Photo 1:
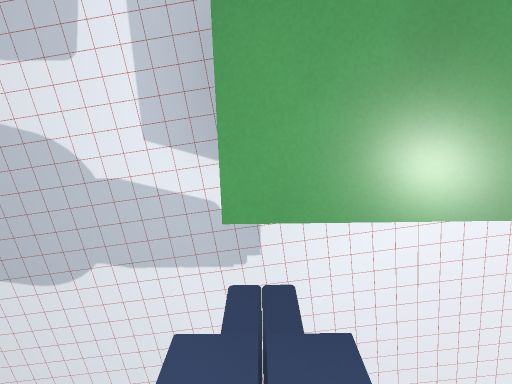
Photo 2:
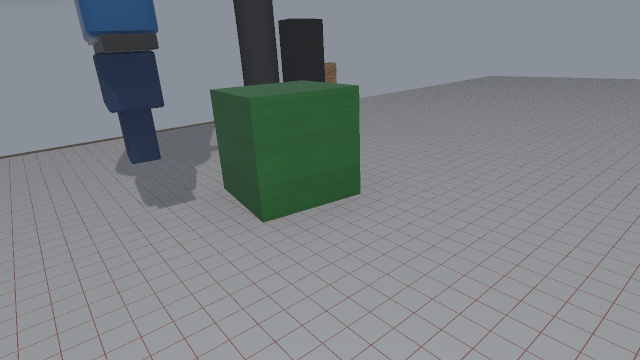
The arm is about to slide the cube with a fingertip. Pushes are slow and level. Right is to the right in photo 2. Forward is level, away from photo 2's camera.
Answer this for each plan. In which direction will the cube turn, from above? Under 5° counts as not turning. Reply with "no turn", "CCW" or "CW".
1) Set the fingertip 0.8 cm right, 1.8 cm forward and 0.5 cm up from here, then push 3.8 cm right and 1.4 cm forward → CW
